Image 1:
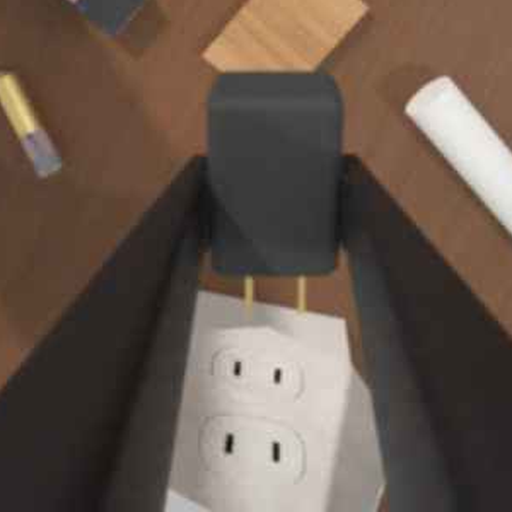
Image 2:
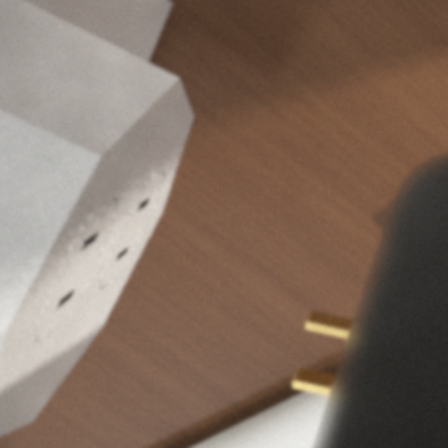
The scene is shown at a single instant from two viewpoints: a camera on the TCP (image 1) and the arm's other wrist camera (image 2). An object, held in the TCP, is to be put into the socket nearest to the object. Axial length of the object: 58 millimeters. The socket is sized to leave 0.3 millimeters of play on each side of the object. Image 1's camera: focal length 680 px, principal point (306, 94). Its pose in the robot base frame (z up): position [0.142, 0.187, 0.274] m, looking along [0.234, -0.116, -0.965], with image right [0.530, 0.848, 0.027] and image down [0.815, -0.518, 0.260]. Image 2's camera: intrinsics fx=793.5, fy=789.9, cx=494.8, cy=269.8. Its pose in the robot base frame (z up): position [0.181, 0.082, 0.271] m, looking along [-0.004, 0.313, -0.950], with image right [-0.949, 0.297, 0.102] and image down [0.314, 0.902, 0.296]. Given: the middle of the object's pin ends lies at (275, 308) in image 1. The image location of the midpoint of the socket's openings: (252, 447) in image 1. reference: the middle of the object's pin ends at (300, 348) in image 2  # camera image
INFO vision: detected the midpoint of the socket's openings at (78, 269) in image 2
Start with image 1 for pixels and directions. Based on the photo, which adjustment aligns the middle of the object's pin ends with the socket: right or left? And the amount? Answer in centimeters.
Right, 0.36 cm

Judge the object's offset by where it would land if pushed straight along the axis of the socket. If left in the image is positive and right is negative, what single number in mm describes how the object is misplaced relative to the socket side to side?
+3.6 mm

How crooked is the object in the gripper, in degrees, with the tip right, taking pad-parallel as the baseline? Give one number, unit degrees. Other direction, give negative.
0

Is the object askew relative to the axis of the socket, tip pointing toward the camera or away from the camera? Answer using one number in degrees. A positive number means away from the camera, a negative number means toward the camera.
5

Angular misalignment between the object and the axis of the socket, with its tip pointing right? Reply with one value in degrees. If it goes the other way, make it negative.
12

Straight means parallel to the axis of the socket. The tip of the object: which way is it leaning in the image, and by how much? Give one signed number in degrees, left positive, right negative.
-12°

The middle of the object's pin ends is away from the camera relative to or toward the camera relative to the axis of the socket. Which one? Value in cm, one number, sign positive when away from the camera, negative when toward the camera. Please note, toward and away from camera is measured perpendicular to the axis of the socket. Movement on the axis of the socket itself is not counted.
-0.17

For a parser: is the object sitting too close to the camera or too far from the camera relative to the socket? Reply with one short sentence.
It is too close to the camera.
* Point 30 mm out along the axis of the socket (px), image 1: (278, 352)
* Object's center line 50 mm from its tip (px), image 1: (275, 119)
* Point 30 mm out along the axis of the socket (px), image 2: (231, 335)
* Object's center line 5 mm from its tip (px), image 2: (326, 354)
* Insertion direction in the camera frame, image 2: [-0.88, -0.43, -0.23]
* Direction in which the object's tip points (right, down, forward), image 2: [-0.96, -0.24, -0.13]
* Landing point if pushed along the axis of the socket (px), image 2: (82, 254)
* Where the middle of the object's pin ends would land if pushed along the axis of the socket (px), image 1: (238, 448)

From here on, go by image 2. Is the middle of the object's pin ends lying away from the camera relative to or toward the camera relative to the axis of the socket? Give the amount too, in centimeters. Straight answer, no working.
Toward, 0.27 cm

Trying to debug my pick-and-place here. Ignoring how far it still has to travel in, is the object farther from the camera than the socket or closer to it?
Closer
